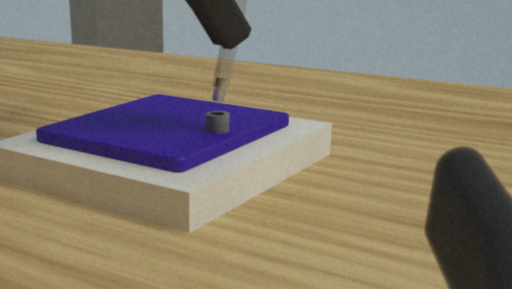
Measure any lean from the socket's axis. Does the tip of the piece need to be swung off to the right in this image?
Yes.
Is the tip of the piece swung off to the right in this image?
No.
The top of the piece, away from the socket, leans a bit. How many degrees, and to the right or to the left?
11.4° to the right
